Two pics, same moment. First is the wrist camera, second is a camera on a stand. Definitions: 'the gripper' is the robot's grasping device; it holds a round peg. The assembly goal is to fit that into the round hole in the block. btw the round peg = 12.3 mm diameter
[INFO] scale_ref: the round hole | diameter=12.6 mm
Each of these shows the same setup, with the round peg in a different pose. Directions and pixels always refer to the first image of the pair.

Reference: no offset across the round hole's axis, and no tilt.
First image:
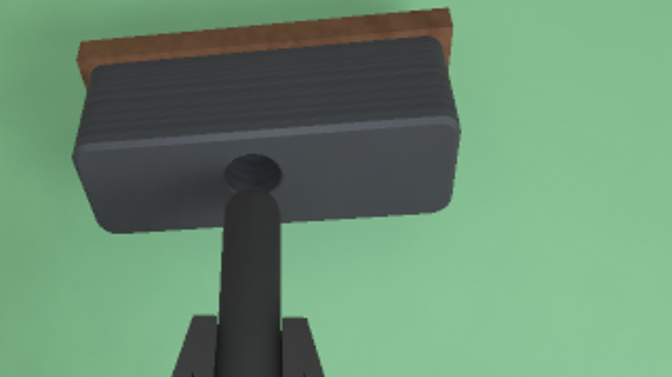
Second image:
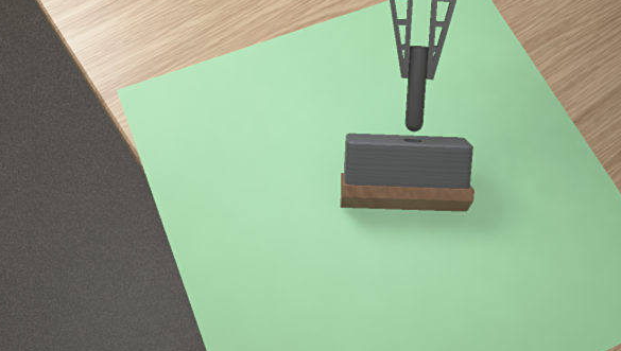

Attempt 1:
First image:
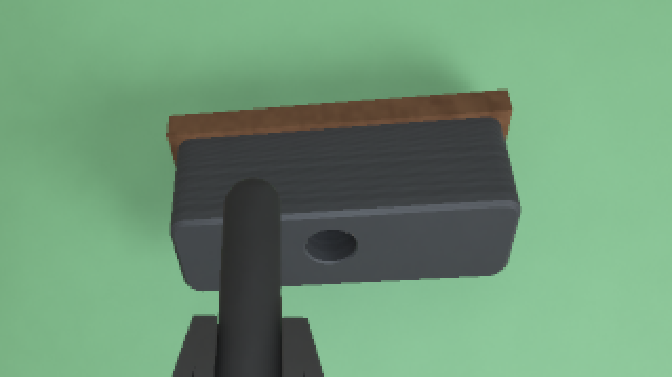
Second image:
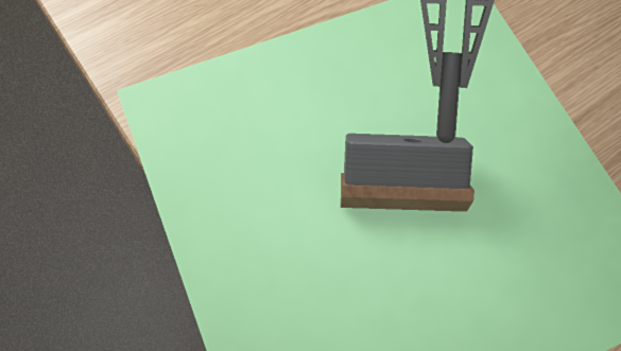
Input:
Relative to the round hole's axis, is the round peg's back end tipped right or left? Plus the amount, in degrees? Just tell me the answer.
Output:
left, 0.3 degrees

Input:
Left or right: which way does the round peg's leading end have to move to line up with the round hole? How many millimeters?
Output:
right, 17.7 mm

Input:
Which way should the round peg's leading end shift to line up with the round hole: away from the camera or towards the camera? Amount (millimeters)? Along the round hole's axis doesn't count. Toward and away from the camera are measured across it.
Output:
away, 28.2 mm

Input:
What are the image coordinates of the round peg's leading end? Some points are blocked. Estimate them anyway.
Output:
(253, 185)

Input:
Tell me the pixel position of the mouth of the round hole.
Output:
(330, 247)

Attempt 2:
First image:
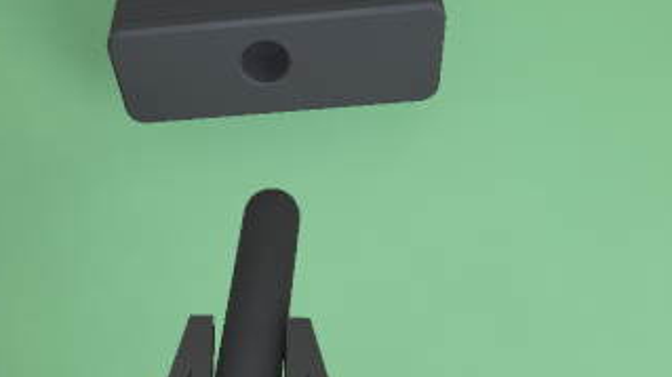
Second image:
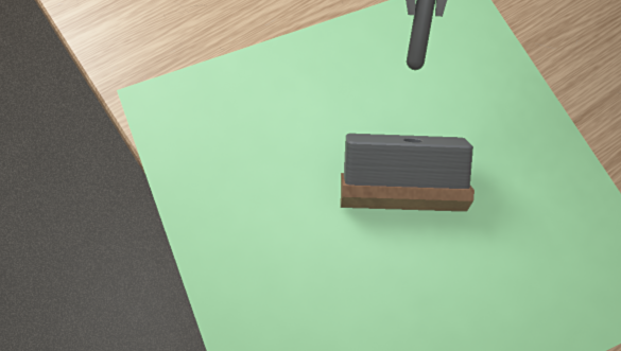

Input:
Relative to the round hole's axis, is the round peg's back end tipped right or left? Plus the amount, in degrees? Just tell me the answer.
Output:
left, 6.0 degrees

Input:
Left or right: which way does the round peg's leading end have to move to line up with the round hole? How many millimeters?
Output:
left, 2.4 mm

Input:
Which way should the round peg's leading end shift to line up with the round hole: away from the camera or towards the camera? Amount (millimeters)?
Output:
towards, 0.4 mm

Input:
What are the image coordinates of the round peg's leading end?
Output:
(274, 197)

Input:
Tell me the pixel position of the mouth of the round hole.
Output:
(264, 63)

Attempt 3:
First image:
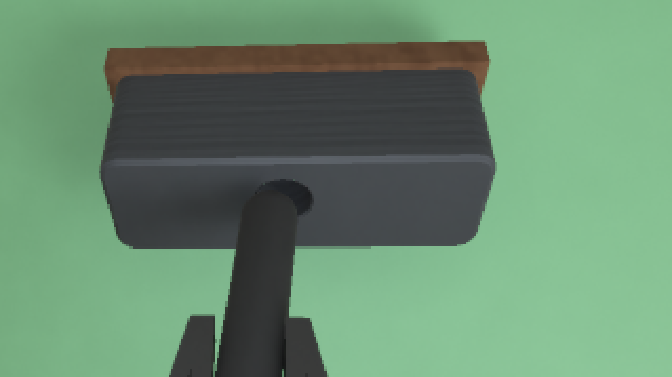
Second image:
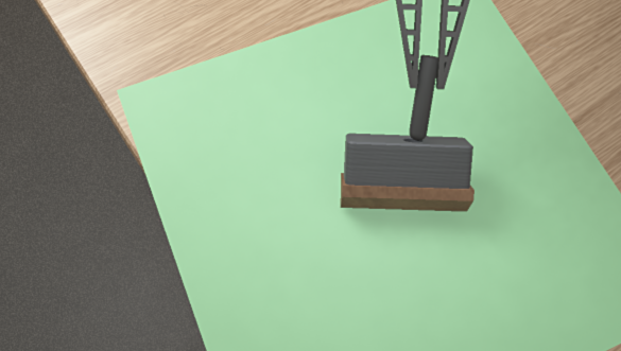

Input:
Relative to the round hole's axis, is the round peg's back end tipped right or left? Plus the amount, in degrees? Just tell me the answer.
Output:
left, 4.7 degrees

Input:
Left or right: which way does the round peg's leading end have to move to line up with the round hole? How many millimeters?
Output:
right, 2.4 mm

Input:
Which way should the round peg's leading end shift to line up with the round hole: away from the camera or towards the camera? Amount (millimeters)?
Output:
away, 1.0 mm

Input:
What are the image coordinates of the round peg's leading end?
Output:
(272, 199)

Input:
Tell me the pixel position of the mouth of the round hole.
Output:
(282, 201)

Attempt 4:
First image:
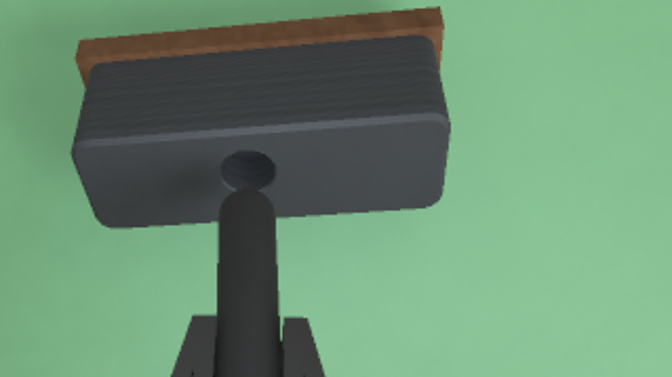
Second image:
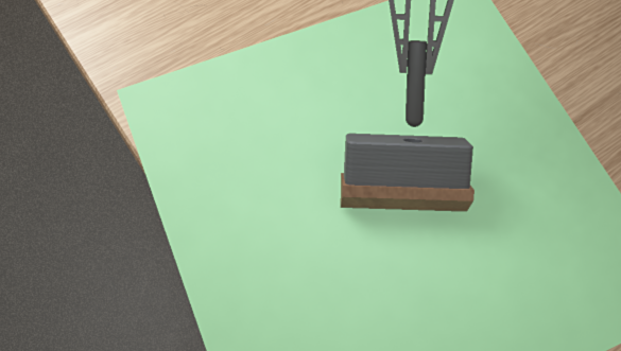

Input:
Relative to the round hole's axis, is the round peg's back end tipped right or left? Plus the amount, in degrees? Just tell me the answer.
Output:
right, 1.6 degrees

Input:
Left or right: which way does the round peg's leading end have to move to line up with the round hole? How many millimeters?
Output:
right, 0.1 mm

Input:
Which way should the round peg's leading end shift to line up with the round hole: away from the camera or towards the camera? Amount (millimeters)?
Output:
away, 1.8 mm

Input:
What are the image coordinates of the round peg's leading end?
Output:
(246, 197)

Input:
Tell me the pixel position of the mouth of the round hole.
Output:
(248, 172)

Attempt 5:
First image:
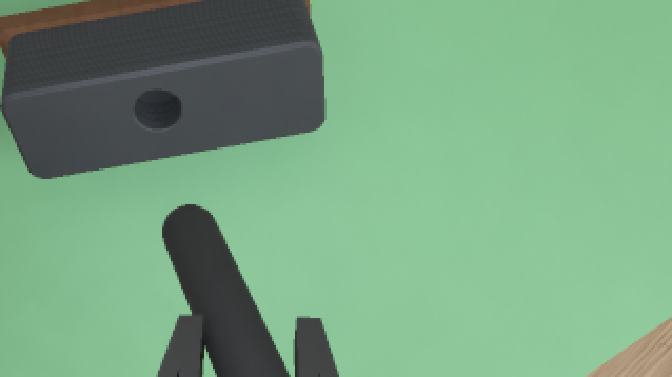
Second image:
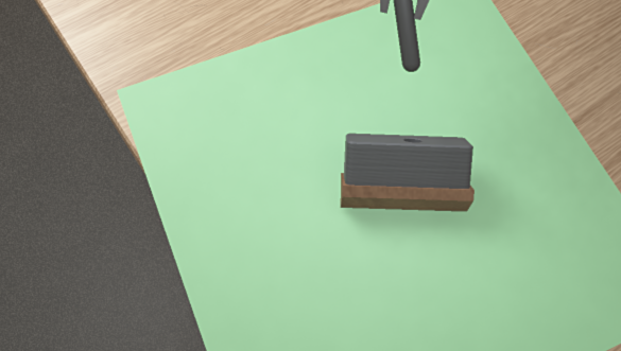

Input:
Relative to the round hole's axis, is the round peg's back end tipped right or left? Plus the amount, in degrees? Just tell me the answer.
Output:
right, 11.2 degrees

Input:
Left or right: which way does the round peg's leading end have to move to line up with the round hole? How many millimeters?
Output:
left, 3.5 mm

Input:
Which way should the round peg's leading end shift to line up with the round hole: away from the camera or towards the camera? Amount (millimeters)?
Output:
away, 5.6 mm

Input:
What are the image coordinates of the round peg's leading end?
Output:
(183, 216)

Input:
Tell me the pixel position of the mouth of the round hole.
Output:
(157, 111)
